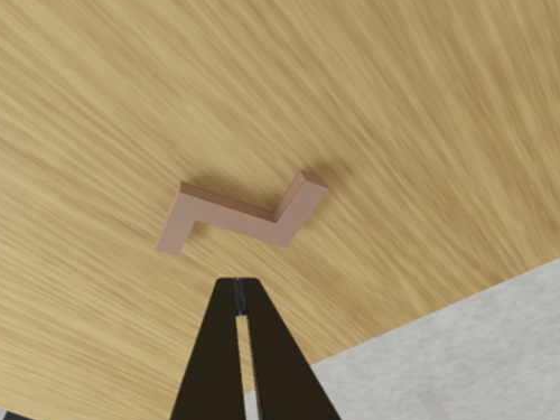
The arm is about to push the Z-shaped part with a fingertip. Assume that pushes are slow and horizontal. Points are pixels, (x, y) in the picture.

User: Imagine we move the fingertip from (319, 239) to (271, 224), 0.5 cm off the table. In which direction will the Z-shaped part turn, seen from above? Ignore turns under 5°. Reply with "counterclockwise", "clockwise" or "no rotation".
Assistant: no rotation
